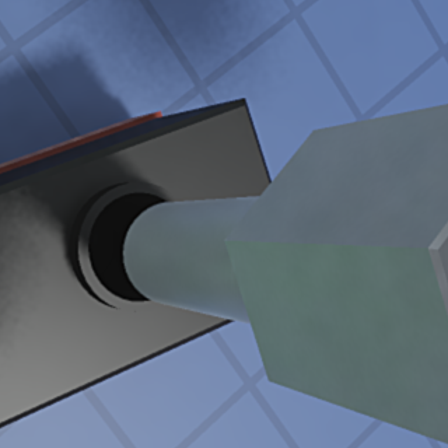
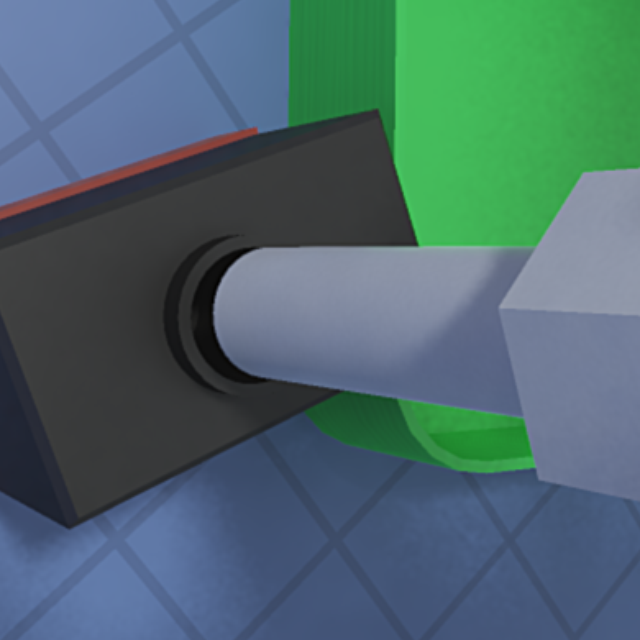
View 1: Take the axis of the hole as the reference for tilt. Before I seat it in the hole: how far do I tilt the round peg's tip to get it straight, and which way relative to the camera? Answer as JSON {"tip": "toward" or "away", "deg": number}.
{"tip": "toward", "deg": 4}
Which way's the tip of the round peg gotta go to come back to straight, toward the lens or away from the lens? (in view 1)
Toward
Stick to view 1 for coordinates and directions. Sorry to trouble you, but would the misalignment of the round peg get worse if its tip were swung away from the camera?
Yes
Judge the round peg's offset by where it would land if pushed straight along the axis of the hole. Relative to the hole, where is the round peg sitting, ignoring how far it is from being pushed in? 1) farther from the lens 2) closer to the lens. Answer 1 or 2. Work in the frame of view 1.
1
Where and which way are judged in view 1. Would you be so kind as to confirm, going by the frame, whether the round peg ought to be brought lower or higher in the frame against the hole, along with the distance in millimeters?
Higher, 0.6 mm
